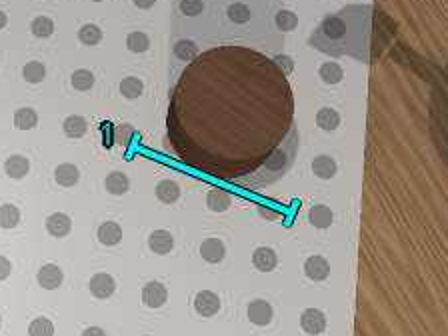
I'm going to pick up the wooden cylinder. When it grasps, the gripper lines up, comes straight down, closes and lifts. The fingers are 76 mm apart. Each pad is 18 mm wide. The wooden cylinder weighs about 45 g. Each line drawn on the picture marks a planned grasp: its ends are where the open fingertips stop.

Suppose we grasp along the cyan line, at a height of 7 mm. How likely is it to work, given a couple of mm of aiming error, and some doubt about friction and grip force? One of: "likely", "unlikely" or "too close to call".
unlikely
